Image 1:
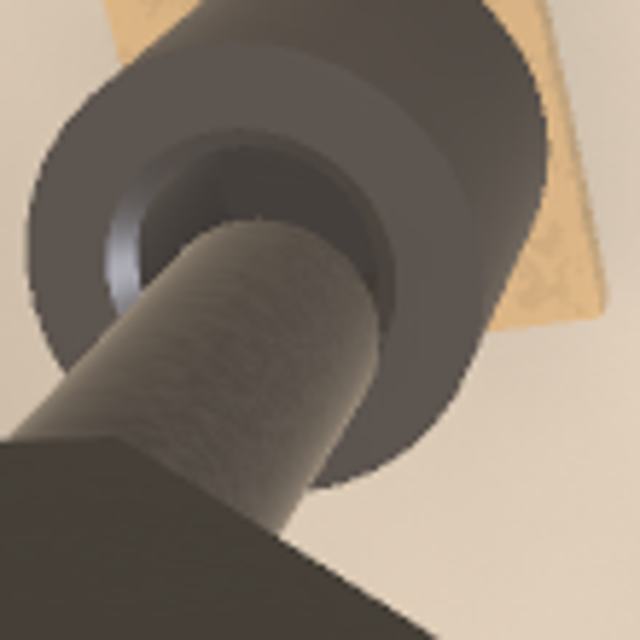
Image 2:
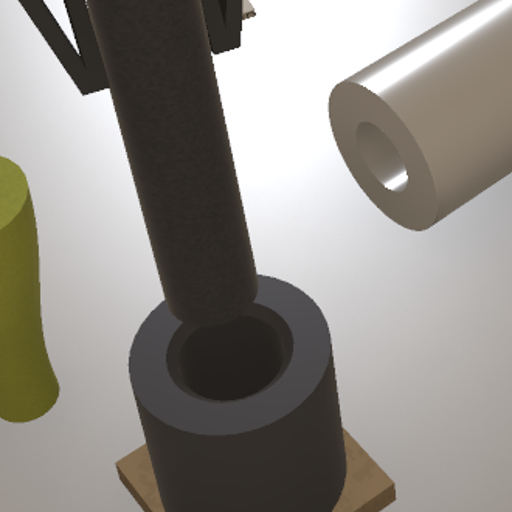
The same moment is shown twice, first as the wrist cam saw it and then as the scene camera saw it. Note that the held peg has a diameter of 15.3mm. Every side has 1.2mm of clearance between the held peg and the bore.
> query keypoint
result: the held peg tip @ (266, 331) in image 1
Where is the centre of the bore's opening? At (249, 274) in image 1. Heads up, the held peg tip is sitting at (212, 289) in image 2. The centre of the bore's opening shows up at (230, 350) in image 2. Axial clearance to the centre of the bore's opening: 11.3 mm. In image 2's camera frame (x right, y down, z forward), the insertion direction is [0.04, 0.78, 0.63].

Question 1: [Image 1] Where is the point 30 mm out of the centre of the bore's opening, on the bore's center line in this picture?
(124, 438)
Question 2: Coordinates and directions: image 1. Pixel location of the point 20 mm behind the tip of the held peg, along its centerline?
(183, 441)
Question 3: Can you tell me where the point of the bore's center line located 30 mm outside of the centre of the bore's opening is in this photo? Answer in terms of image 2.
(206, 226)
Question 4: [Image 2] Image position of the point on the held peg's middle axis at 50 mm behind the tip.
(158, 61)
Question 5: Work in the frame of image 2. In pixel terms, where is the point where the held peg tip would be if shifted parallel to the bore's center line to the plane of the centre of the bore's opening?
(220, 333)
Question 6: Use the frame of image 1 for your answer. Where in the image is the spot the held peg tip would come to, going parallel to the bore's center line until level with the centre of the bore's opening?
(304, 276)
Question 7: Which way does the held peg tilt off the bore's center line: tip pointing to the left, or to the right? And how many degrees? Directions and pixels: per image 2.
Right, 1°
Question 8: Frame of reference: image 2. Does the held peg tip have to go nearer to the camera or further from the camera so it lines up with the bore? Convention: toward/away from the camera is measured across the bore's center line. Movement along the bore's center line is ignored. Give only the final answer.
Nearer
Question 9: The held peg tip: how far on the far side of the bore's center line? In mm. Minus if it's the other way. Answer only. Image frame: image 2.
3.9
